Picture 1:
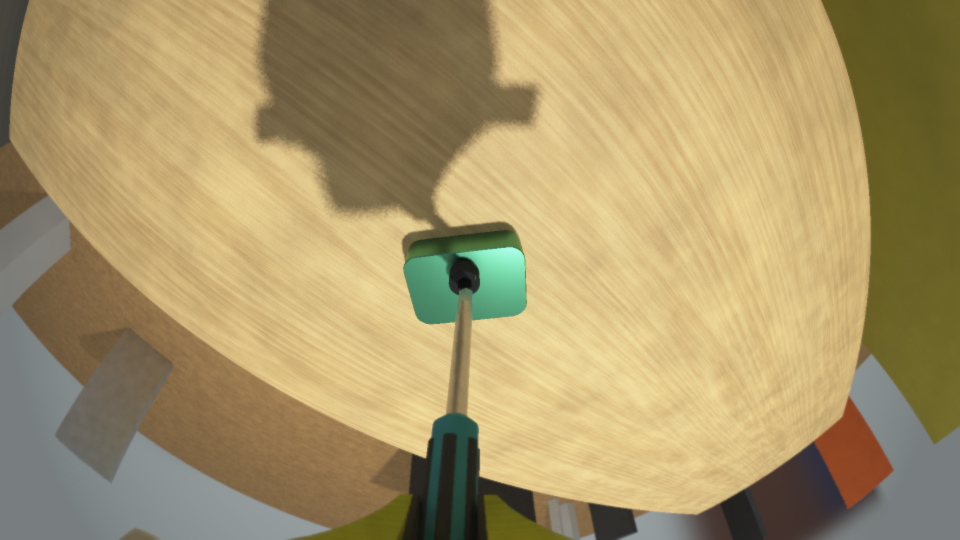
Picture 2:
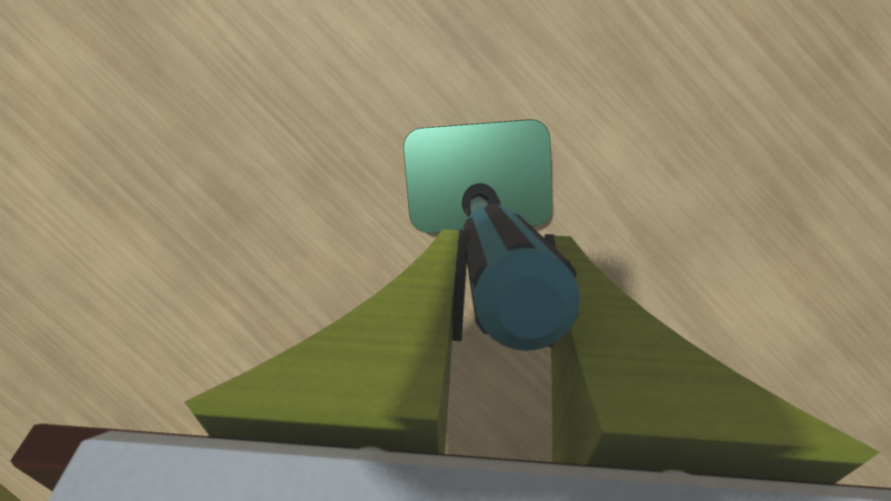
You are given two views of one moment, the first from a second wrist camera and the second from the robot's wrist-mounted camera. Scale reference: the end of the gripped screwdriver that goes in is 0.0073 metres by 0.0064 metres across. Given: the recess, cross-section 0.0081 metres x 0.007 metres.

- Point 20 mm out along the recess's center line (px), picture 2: [480, 208]
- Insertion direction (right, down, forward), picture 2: [0.06, -0.19, 0.98]
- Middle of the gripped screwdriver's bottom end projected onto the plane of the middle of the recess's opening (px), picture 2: [478, 202]
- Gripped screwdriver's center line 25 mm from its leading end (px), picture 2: [481, 211]
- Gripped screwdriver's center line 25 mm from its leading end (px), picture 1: [463, 328]
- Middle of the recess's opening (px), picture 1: [464, 284]
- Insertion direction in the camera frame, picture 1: [-0.04, -0.55, 0.84]
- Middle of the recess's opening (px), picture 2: [480, 203]
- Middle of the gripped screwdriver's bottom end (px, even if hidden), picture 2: [478, 204]
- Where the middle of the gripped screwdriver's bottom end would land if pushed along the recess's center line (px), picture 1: [465, 284]
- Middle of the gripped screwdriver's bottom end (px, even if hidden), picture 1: [465, 293]
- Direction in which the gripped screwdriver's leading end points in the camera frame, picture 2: [0.01, -0.19, 0.98]
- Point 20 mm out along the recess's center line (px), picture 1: [464, 309]

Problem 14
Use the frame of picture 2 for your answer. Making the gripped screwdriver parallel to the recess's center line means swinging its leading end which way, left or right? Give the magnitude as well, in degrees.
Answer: 3 deg right

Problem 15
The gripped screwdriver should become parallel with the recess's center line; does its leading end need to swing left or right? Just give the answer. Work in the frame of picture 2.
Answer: Right

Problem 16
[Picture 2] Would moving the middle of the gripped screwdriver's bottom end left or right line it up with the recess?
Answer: Right

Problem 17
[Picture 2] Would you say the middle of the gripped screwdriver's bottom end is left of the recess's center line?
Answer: Yes

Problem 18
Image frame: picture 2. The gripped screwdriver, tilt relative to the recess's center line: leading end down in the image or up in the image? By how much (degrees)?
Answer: 0 deg
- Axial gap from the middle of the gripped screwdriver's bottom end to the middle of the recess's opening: 7 mm
